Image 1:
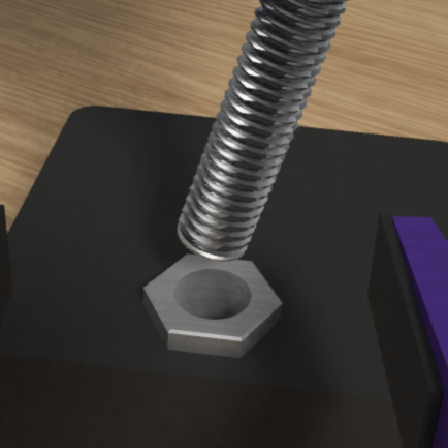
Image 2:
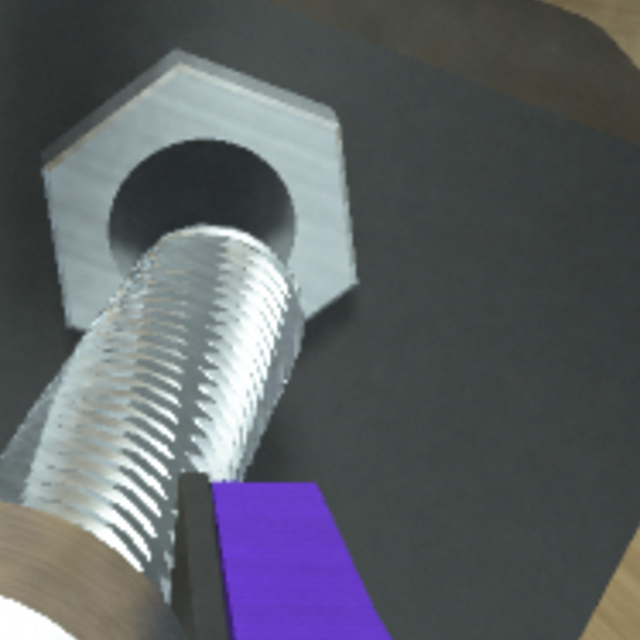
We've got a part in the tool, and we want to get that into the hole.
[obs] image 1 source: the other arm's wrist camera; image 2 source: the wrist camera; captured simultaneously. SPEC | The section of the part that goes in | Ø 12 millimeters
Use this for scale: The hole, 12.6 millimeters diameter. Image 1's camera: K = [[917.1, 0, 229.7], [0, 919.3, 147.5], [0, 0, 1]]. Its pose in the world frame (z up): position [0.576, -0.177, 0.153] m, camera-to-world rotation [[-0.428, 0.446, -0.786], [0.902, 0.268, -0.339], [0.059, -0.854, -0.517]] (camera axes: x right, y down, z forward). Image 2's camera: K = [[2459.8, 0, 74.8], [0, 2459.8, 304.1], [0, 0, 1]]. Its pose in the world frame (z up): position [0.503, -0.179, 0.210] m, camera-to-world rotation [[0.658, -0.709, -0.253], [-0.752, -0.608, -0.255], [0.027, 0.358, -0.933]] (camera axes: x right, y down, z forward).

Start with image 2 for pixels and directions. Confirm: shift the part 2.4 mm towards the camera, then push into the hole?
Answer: No. Tilt the part's rear end 14° right and 6° away from the camera, pivoting on its tip. Then make that move, and push it straight in.
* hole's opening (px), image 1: (212, 293)
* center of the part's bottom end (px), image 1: (210, 239)
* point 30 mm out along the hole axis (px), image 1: (222, 134)
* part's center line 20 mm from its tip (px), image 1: (251, 134)
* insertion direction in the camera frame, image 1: [-0.06, 0.85, 0.52]
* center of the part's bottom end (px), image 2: (215, 311)
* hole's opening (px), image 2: (202, 228)
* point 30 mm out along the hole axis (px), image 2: (242, 407)
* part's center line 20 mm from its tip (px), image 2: (150, 424)
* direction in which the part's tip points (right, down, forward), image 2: [0.23, -0.31, 0.92]
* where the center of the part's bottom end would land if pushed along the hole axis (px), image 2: (204, 262)
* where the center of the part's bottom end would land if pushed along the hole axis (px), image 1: (208, 284)
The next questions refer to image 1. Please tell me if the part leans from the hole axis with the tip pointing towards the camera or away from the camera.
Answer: towards
